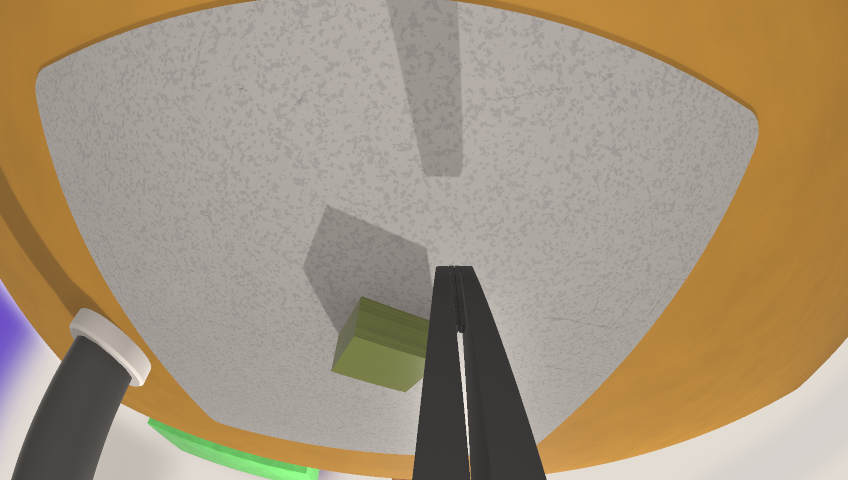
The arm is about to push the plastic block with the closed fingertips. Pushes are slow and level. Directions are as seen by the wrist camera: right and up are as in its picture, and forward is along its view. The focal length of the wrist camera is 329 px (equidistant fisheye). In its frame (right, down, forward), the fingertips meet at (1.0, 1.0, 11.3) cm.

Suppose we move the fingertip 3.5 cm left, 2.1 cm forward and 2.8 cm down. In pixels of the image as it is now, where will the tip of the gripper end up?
(365, 331)

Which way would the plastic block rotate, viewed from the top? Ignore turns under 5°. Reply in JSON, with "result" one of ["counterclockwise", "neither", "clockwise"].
{"result": "counterclockwise"}

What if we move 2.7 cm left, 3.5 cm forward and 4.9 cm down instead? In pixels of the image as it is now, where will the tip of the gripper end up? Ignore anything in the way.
(389, 365)

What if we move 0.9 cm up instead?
(453, 243)

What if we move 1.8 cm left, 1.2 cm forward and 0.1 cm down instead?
(403, 269)

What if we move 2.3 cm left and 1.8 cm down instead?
(388, 321)
